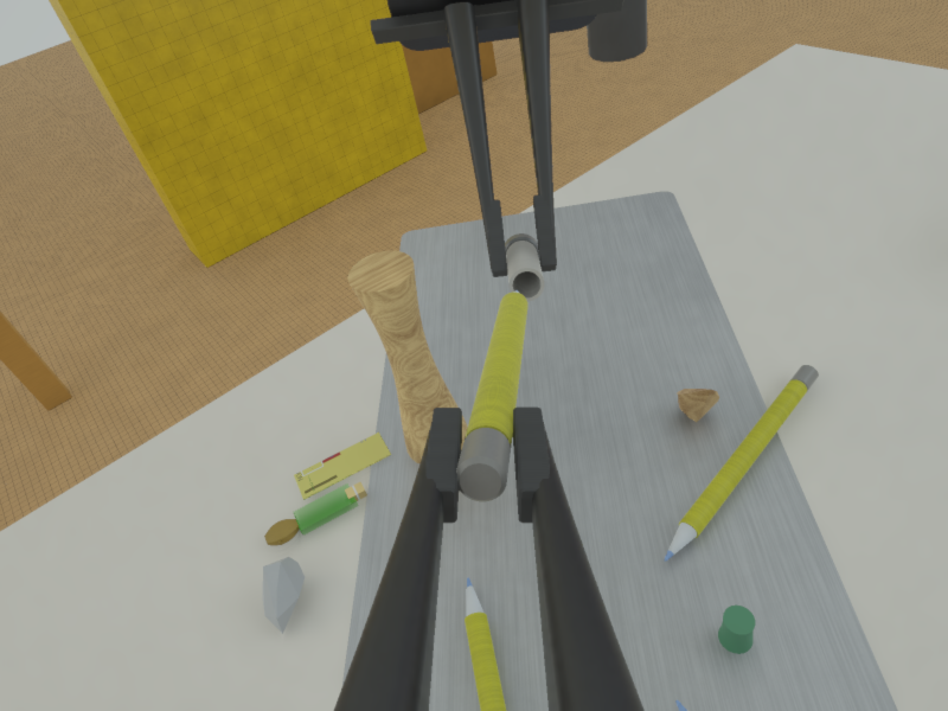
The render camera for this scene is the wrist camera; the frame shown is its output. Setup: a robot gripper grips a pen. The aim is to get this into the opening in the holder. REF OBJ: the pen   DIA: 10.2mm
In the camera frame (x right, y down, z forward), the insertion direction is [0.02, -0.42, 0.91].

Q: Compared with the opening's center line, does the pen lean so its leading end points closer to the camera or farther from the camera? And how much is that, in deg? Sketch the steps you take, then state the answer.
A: If it were straight, the pen would be seen about 19° from end-on
It's seen about 15° from end-on
Its rear end leans 19 - 15 = 4° closer to the camera, so its leading end points farther from the camera
=> farther, 4°
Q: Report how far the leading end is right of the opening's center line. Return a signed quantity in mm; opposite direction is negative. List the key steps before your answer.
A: Leading end at (516, 291), opening at (526, 284)
Gap along the axis ≈ 2.2 mm
Pushed straight in, it lands at (516, 289)
Its miss has a component of 11.0 px left
Scale that way ≈ 2.54 px/mm
Offset = 11.0 / 2.54 = 4.3 mm
=> -4.3
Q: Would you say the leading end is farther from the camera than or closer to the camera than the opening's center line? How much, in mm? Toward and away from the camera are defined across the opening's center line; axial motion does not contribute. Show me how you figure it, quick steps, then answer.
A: Leading end at (516, 291), opening at (526, 284)
Gap along the axis ≈ 2.2 mm
Pushed straight in, it lands at (516, 289)
Its miss has a component of 3.2 px farther from the camera
Scale that way ≈ 2.4 px/mm
Offset = 3.2 / 2.4 = 1.3 mm
=> farther, 1.3 mm
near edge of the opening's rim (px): (524, 271)
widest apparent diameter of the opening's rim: 28 px
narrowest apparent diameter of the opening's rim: 27 px
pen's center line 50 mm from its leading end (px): (509, 331)
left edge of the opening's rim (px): (512, 287)
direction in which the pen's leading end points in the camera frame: [0.11, -0.35, 0.93]
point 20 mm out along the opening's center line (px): (529, 302)
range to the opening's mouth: 26.5 cm
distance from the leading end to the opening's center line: 4.5 mm
